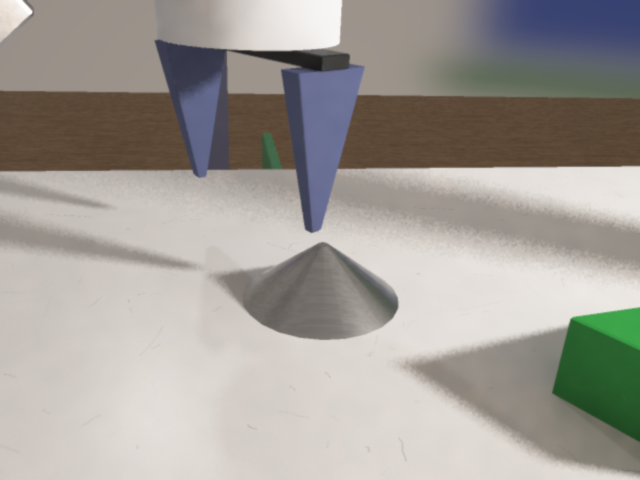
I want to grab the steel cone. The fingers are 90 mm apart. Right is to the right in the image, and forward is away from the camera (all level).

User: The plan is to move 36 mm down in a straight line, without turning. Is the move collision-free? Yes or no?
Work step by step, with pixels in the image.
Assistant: Path of the gripper's tip: (250, 200) to (251, 263)
Height above the table: 31 mm to -5 mm
After 7 mm, a finger hits the steel cone at (313, 246).
Answer: No
